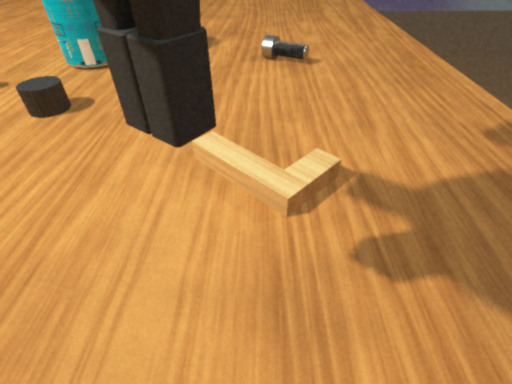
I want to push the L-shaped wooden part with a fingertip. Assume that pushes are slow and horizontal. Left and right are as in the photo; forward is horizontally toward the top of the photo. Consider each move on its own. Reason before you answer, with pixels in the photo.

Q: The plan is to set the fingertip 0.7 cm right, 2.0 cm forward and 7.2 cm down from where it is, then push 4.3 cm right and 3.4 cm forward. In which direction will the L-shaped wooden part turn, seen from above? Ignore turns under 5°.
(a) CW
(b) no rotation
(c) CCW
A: Center of mass: (263, 170)
Path: (224, 242) to (307, 194)
Looking along the push, its line passes 3.2 cm right of the center of mass.
Pushing on the right turns it counterclockwise.
Answer: c

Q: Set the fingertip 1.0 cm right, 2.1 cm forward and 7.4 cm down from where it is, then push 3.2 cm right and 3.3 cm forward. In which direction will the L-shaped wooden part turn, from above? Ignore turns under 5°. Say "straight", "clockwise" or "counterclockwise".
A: Center of mass: (263, 170)
Path: (230, 243) to (293, 196)
Looking along the push, its line passes 2.7 cm right of the center of mass.
Pushing on the right turns it counterclockwise.
Answer: counterclockwise

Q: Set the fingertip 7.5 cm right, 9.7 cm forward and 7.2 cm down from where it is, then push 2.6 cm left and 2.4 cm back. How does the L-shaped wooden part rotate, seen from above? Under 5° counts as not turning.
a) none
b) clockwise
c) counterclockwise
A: Center of mass: (263, 170)
Path: (338, 151) to (303, 173)
Looking along the push, its line passes 1.8 cm left of the center of mass.
Pushing on the left turns it clockwise.
Answer: b
